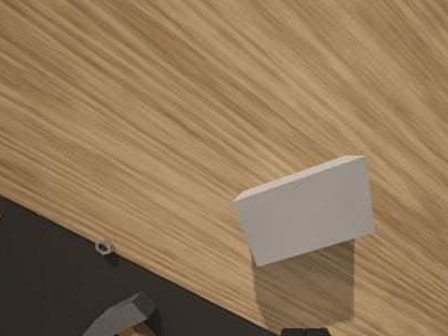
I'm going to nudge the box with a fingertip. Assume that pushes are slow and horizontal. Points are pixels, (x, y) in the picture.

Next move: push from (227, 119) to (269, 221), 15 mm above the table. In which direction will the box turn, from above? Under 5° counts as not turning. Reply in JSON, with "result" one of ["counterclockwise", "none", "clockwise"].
{"result": "counterclockwise"}
